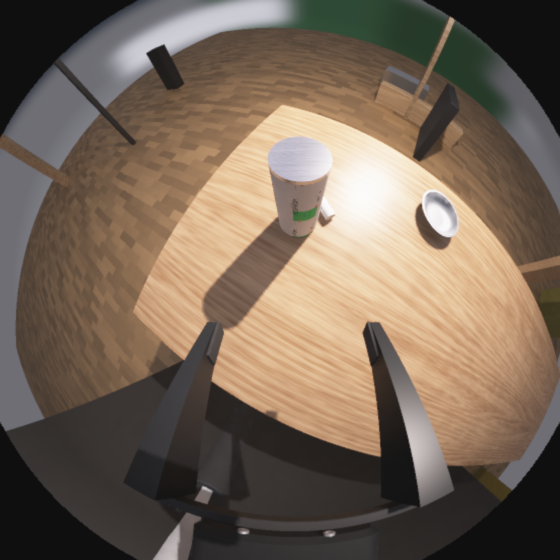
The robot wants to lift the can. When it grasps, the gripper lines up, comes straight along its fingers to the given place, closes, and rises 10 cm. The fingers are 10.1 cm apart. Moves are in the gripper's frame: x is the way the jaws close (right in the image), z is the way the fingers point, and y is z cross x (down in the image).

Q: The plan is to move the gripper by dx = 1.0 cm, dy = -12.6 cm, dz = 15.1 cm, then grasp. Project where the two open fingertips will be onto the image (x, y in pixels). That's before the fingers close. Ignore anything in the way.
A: (253, 135) and (344, 135)

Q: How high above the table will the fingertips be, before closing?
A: 10.7 cm

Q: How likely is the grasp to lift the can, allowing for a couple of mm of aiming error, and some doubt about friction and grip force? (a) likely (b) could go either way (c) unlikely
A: c

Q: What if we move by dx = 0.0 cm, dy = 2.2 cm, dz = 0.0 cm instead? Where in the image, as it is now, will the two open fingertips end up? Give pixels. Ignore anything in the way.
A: (229, 344) and (356, 344)

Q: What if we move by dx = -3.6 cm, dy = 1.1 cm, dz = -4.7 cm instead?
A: (164, 383) and (315, 400)
